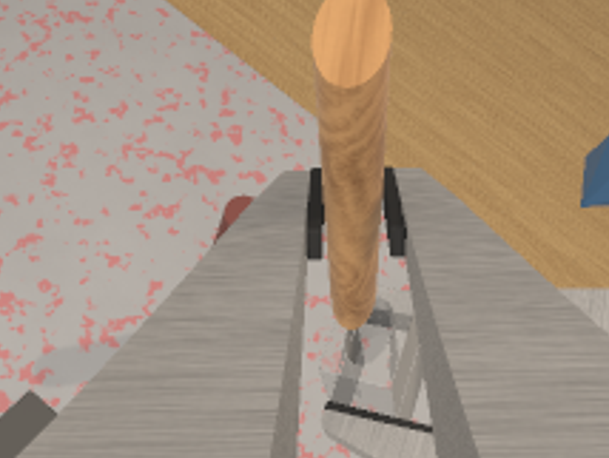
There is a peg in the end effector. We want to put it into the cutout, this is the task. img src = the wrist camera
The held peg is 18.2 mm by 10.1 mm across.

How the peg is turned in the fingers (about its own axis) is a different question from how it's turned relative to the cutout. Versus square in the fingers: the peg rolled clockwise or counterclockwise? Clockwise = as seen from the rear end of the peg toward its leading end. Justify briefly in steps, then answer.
Across its leading end, its midline runs from [331, 289] to [376, 293]
Square in the fingers, that would run from [331, 292] to [376, 290]
So it's rolled about 7° clockwise
Answer: clockwise
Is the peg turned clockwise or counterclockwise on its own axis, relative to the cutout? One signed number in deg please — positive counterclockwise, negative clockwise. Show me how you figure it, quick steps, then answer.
Across its leading end, its midline runs from [331, 289] to [376, 293]
Matched to the cutout, that would run from [332, 285] to [375, 297]
So it's rolled about 12° counterclockwise
Answer: 12
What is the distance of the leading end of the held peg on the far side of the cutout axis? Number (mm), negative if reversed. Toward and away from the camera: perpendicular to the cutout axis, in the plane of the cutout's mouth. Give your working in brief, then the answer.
Leading end at [353, 291], cutout at [369, 330]
Gap along the axis ≈ 16.9 mm
Pushed straight in, it lands at [361, 329]
Its miss has a component of 2.1 px away from the camera
Scale that way ≈ 3.64 px/mm
Offset = 2.1 / 3.64 = 0.6 mm
Answer: 0.6
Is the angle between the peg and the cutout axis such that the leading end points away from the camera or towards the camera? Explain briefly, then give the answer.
If it were straight, the peg would be seen about 34° from end-on
It's seen about 24° from end-on
Its rear end leans 34 - 24 = 10° towards the camera, so its leading end points away from the camera
Answer: away
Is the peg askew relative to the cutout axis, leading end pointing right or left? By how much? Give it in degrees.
4° left
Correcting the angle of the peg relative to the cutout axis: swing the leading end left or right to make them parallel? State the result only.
right
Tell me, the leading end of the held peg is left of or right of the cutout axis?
left
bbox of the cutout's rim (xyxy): [345, 297, 393, 365]
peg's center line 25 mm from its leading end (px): [353, 238]
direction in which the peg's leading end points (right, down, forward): [0.01, 0.51, 0.86]
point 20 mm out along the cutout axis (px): [361, 284]
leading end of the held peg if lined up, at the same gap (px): [362, 291]
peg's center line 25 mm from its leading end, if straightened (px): [340, 222]
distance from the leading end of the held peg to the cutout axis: 2.0 mm
